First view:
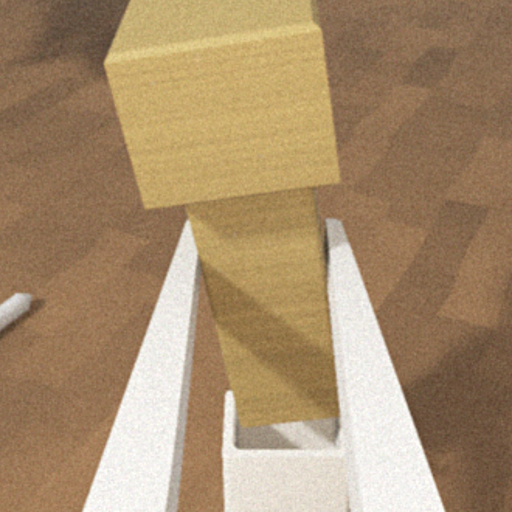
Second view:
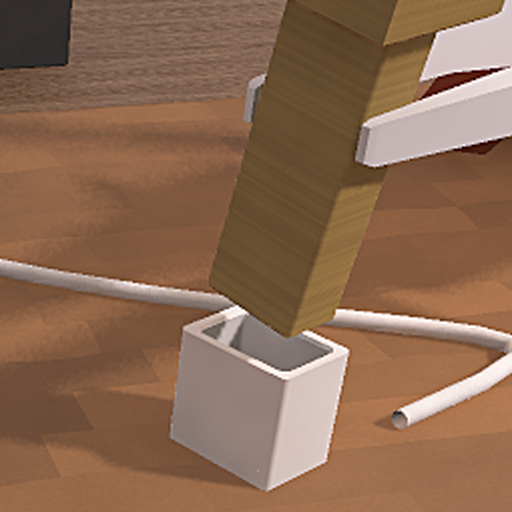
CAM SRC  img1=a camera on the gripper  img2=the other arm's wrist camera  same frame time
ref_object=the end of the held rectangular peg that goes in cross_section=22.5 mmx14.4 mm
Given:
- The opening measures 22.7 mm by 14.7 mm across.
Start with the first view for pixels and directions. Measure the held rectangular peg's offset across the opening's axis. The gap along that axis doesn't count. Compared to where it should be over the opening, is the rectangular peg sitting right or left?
right

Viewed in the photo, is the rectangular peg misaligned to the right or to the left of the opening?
Right

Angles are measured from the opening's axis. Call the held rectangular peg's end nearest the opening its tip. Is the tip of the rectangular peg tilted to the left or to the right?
The tip is tilted to the right.

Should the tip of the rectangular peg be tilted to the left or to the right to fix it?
The tip should be tilted to the left.

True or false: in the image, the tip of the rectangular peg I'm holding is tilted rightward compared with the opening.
True
